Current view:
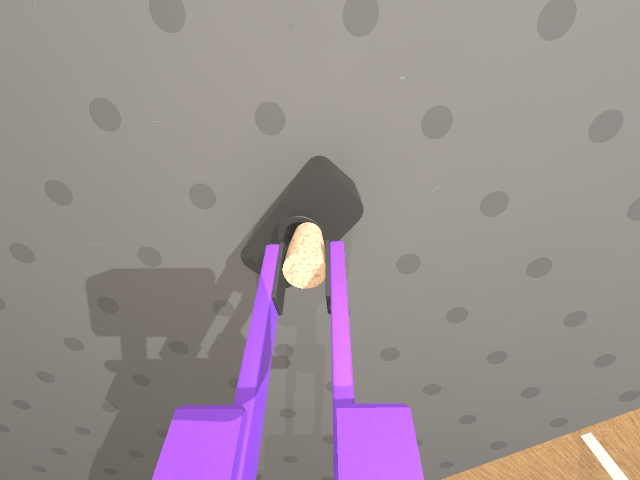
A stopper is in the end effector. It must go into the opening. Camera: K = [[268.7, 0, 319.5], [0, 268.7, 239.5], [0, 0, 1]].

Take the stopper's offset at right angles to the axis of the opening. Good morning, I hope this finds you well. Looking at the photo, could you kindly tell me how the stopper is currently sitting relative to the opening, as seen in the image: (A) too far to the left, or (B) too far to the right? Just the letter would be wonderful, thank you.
B
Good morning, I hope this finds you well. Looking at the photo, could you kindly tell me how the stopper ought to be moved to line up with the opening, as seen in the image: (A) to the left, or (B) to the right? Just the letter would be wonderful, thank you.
A
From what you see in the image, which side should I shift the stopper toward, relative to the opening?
The left
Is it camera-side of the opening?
Yes.
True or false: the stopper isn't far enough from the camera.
True
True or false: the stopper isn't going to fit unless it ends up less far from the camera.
False
